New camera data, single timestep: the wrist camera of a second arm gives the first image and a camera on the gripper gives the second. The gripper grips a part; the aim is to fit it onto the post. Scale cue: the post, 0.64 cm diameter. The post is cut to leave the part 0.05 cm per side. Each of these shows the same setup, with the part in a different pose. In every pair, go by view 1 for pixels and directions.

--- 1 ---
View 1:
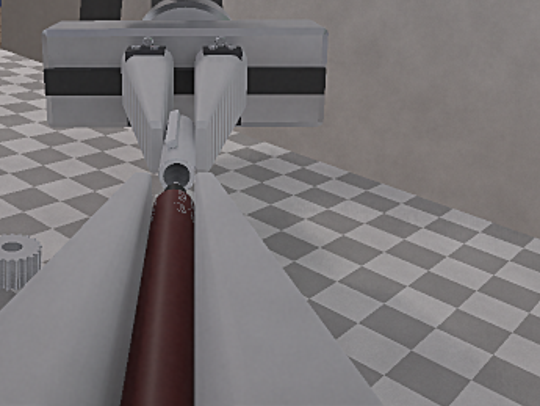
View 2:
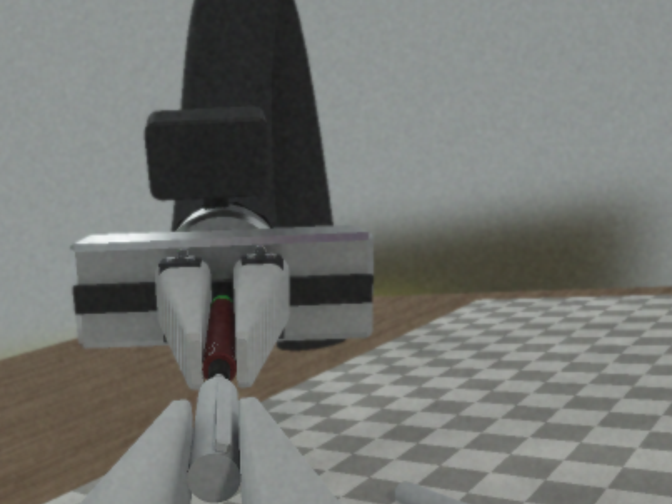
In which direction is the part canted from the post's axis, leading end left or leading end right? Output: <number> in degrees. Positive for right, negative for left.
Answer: 0
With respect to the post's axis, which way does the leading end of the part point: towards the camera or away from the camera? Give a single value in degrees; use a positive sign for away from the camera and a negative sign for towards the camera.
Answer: 0
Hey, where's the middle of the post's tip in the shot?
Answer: (175, 185)
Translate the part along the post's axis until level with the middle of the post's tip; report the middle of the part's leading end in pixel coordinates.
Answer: (175, 185)
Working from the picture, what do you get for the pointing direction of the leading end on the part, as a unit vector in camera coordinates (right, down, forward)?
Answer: [-0.01, 0.30, -0.95]
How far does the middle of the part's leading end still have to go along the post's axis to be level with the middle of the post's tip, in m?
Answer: 0.0080 m

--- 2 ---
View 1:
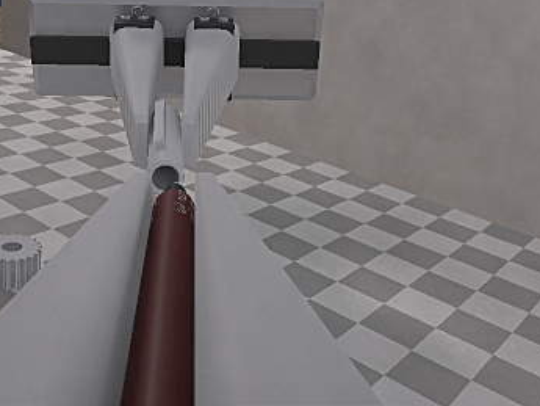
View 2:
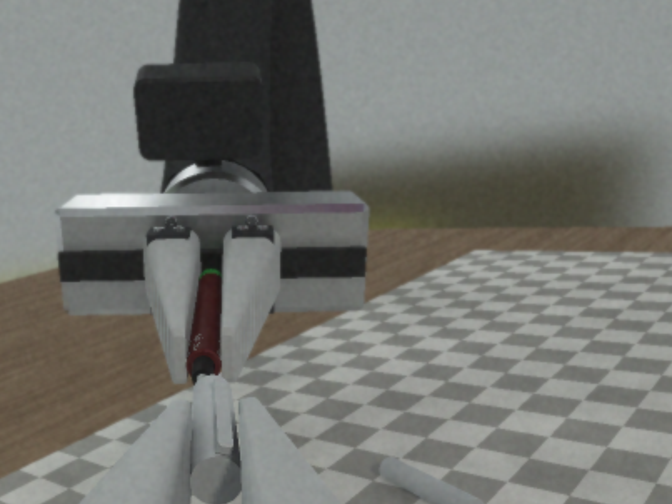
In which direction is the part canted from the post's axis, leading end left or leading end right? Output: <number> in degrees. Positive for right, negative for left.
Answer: 3
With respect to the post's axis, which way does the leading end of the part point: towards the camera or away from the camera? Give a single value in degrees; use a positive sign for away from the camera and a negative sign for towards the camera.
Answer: 4
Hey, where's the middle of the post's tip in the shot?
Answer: (175, 185)
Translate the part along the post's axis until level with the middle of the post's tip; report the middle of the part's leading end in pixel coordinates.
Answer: (164, 183)
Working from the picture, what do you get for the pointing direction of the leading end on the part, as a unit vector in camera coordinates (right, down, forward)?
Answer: [0.03, 0.37, -0.93]
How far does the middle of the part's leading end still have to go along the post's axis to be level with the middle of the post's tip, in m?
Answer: 0.0045 m

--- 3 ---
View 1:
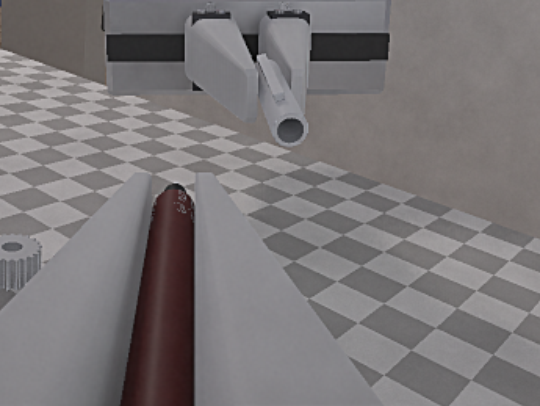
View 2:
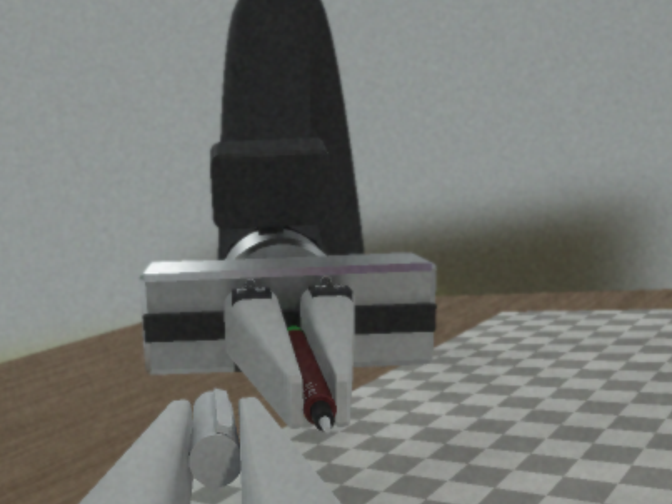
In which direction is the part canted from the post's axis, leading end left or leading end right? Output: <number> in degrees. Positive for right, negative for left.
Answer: 1
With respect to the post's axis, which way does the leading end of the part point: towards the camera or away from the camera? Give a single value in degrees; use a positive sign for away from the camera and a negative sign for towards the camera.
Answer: 8
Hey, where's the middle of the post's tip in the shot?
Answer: (175, 185)
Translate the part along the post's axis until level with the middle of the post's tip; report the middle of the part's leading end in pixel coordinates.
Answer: (297, 143)
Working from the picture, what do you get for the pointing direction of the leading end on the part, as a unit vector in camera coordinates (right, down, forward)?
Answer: [0.03, 0.43, -0.90]
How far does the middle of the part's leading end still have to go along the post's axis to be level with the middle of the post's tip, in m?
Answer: 0.0128 m

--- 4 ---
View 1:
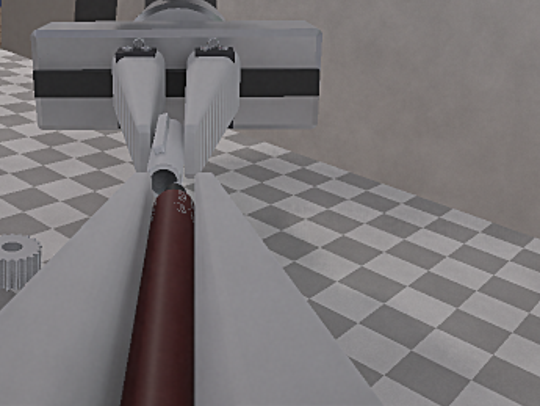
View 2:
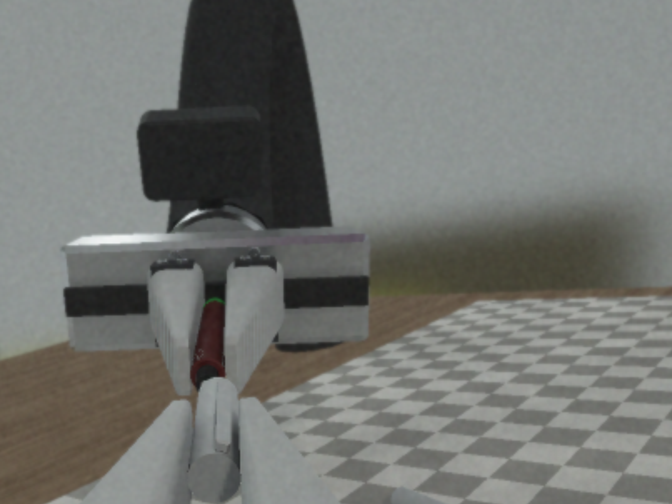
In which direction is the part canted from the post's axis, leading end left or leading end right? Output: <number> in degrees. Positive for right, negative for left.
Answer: 0
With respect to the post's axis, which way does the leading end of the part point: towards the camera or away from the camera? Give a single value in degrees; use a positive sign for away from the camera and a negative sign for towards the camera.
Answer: 0
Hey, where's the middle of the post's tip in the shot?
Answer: (175, 185)
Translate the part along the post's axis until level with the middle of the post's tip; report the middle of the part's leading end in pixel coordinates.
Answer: (163, 185)
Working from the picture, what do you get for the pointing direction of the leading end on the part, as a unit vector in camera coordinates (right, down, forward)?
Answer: [-0.01, 0.30, -0.95]
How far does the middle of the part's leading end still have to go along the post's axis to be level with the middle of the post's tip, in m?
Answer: 0.0025 m
